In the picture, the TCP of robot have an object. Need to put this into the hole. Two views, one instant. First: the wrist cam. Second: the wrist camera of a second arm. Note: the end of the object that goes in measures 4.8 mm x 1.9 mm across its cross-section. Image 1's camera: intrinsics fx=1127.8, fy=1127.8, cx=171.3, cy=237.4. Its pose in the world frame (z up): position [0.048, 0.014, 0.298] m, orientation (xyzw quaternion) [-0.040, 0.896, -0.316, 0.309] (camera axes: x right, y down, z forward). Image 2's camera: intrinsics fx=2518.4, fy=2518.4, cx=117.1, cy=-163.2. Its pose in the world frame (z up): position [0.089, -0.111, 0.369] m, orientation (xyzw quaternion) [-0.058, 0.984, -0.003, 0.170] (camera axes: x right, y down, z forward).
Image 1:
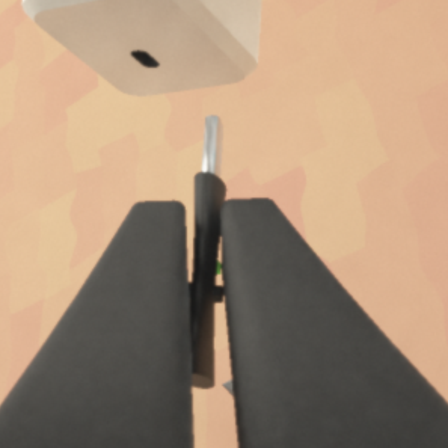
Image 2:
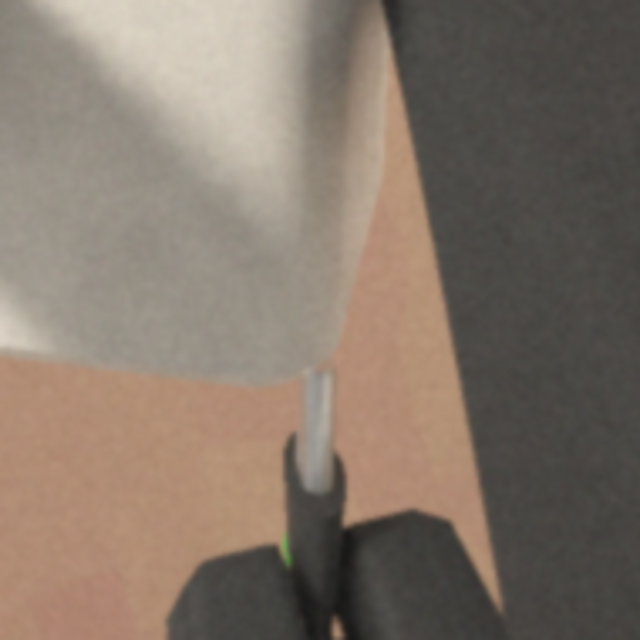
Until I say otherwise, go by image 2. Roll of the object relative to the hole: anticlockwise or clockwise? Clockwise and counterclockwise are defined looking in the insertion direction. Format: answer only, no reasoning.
Clockwise
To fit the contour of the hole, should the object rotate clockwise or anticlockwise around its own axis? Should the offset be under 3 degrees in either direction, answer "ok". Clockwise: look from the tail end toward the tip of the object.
Anticlockwise
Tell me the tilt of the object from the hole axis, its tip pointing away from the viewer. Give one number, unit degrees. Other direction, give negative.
0
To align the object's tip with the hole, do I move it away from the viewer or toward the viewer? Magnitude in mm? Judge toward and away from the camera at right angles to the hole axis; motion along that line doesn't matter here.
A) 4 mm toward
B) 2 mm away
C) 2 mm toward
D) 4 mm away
C
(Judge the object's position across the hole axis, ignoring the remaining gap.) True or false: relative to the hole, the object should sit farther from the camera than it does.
False
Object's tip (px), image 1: (214, 122)
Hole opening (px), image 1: (145, 59)
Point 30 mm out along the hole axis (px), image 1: (123, 276)
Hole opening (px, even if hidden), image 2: (162, 232)
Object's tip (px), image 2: (317, 353)
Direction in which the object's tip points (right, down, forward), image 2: [0.00, -0.94, -0.34]
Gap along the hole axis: 9 mm
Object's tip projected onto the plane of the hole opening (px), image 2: (323, 226)
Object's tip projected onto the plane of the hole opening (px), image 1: (219, 59)
